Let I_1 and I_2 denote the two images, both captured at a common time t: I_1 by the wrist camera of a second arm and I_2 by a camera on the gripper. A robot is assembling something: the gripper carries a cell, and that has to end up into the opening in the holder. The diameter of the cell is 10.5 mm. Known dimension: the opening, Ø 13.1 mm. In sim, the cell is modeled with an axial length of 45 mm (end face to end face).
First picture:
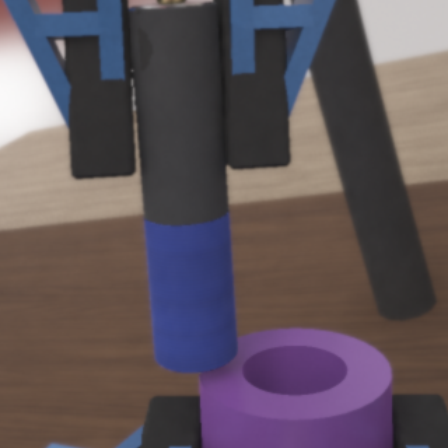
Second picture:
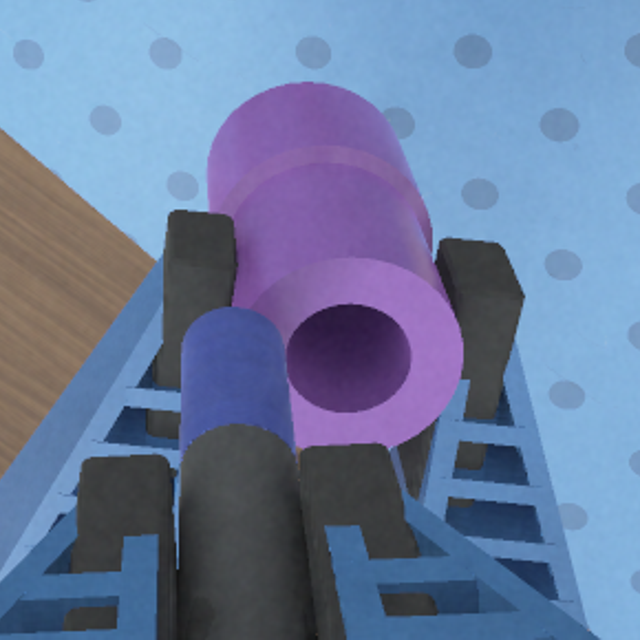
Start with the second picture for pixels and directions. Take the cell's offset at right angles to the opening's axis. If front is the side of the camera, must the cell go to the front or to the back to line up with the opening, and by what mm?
To the back, 4.1 mm.

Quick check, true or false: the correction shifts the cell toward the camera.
False

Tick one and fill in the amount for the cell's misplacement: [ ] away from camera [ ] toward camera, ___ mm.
Toward camera, 4.1 mm

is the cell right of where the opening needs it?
no
